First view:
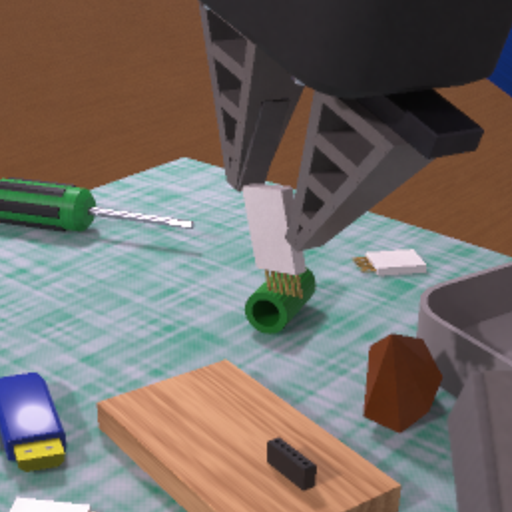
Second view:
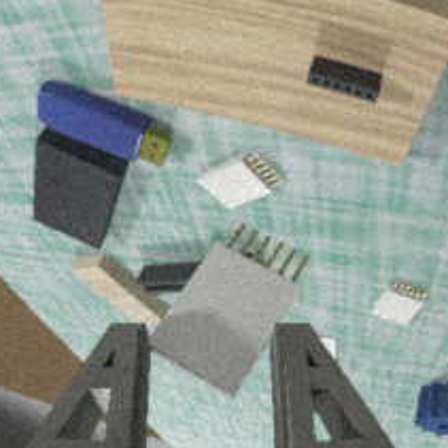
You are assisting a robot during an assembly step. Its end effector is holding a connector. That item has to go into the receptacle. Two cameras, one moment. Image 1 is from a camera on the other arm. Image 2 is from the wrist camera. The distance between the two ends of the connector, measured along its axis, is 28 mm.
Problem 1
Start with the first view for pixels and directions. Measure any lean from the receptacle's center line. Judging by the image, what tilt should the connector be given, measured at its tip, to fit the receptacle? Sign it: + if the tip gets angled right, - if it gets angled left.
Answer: -11°
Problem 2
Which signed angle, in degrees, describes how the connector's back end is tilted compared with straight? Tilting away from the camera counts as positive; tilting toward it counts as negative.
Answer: +9°
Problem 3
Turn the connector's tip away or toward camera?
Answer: away
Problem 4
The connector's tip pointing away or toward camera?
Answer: toward
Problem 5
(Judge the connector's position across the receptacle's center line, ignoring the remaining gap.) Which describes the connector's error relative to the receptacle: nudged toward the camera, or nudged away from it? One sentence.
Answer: It's nudged away from the camera.
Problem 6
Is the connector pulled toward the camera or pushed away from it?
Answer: pushed
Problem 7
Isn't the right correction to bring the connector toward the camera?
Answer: Yes
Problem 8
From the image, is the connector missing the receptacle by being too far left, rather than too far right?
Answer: Yes
